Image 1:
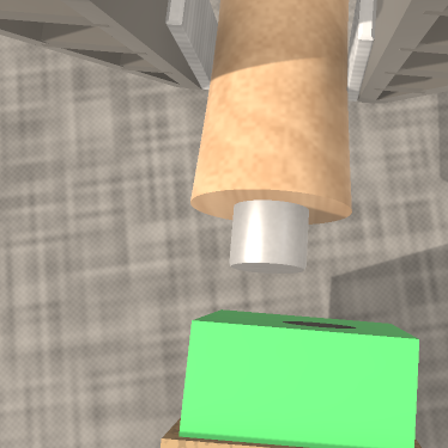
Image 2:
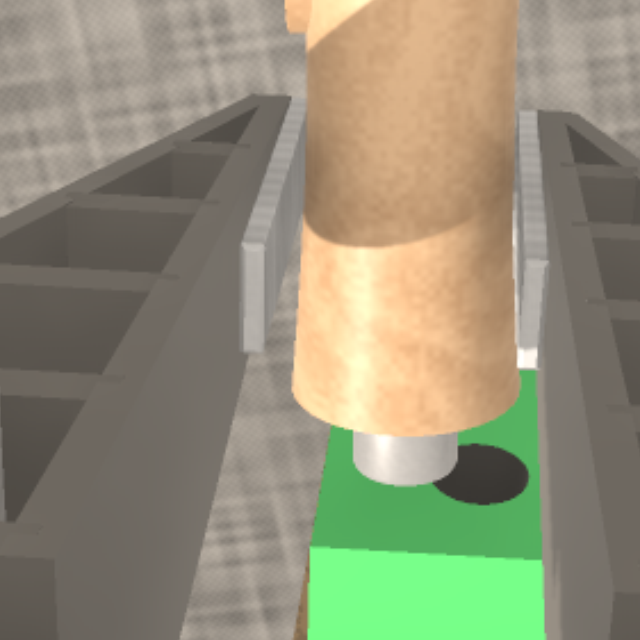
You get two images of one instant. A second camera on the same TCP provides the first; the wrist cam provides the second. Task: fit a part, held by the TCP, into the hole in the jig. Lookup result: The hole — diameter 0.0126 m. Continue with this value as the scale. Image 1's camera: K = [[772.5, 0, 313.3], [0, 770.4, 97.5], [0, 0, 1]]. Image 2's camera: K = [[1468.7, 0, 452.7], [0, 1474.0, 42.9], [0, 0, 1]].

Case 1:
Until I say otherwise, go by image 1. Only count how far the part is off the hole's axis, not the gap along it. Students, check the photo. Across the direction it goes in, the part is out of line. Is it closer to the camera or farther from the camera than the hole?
Closer
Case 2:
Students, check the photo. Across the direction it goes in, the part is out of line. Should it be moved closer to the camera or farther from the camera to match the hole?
Farther
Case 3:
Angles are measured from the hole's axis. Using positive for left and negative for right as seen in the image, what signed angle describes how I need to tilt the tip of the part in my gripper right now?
2°
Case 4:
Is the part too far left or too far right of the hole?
left
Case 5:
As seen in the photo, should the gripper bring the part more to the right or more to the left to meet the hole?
It should bring it more to the right.
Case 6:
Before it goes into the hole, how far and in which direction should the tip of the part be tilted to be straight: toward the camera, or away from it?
7° away from the camera
